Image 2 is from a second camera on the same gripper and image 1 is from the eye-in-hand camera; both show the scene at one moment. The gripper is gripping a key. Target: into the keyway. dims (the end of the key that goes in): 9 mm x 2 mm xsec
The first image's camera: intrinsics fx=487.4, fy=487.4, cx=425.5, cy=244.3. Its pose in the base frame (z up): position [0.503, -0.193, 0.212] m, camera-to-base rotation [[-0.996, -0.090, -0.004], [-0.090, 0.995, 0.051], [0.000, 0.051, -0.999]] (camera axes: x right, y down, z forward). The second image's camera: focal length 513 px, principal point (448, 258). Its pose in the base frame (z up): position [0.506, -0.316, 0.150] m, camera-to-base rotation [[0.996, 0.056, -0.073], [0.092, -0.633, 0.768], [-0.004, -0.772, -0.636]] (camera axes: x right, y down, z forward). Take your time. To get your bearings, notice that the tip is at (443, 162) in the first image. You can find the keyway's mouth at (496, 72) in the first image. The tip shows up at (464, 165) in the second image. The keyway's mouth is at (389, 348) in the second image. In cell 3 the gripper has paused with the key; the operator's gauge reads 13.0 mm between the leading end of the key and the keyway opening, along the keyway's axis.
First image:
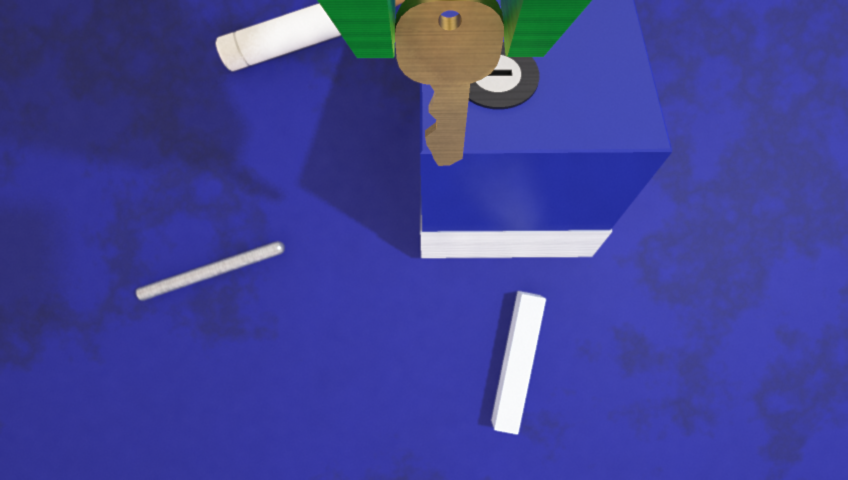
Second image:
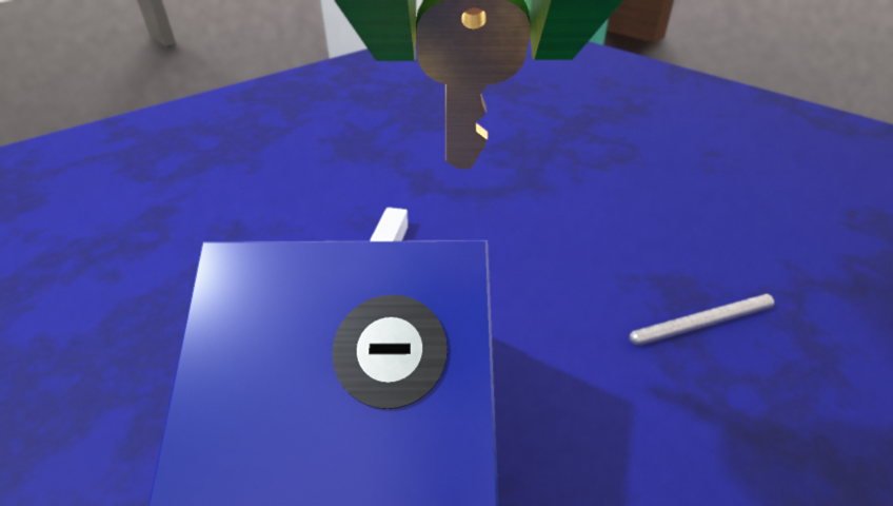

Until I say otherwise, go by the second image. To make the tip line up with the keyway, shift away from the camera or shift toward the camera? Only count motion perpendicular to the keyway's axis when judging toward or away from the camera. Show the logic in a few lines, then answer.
The second image: tip at (464, 165), keyway at (389, 348)
The first image: tip at (443, 162), keyway at (496, 72)
Let g be the gap along the axis, d the offset away from the second image's camera, and s the offset to the right in the second image
s ≈ 21.3 mm
In the second image it looks 31.8 mm out along the axis: 0.26 g + 0.91 d - 0.33 s = 31.8
In the first image it looks -22.5 mm out along the axis: 0.69 g - 0.69 d - 0.21 s = -22.5
Solving: g = 12.9 mm, d = 39.0 mm
So: Toward
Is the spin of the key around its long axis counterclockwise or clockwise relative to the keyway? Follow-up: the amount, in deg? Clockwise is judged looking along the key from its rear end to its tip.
0 degrees
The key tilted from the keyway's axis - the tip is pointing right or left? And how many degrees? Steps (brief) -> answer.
Tip at (464, 165)
30 mm back along its center line: (470, 74)
If it were straight, that would be at (469, 73)
The difference has a component of 0.8 px right
At about 5.4 px/mm, that's 0.8 / 5.4 = 0.1 mm
Its rear end leans asin(0.1 / 30) = 0° that way
So: 0 degrees
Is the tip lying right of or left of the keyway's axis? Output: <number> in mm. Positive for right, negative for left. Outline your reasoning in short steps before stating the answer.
Tip at (464, 165), keyway at (389, 348)
Gap along the axis ≈ 13.0 mm
Pushed straight in, it lands at (463, 193)
Its miss has a component of 87.1 px right
Scale that way ≈ 4.08 px/mm
Offset = 87.1 / 4.08 = 21.3 mm
So: 21.3
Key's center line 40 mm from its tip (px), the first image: (449, 32)
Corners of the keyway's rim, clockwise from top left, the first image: (480, 69), (511, 69), (512, 76), (481, 76)
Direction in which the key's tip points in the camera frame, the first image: [0.01, 0.41, 0.91]
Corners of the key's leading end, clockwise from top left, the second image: (458, 161), (470, 161), (470, 169), (458, 169)
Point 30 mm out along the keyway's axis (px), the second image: (371, 307)
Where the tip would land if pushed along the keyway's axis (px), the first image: (442, 188)
